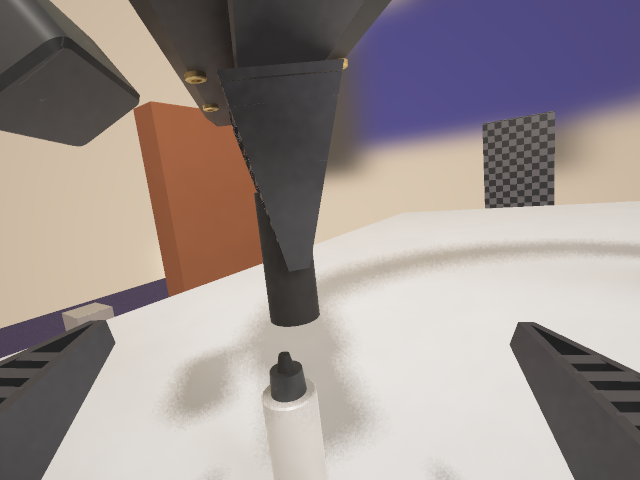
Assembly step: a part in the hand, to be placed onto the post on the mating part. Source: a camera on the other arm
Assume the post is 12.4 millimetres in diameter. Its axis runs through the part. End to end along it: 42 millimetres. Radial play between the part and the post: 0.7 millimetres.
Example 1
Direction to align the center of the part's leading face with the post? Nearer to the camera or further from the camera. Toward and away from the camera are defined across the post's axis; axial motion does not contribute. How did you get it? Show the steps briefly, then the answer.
Leading end at [295, 317], post at [283, 354]
Gap along the axis ≈ 12.7 mm
Pushed straight on, it lands at [300, 353]
Its miss has a component of 2.3 px nearer to the camera
Scale that way ≈ 1.43 px/mm
Offset = 2.3 / 1.43 = 1.6 mm
So: further
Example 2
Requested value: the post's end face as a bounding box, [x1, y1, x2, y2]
[278, 351, 289, 356]
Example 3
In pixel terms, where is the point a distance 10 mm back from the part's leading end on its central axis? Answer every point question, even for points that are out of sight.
[291, 288]
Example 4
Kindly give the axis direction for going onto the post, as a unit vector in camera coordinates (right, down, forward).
[0.11, 0.98, 0.16]
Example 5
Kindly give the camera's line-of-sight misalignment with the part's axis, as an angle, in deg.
71 degrees
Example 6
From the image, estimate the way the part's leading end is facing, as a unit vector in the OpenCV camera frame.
[0.11, 0.99, 0.12]
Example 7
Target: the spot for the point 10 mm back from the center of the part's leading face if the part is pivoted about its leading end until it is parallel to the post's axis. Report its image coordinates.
[291, 288]
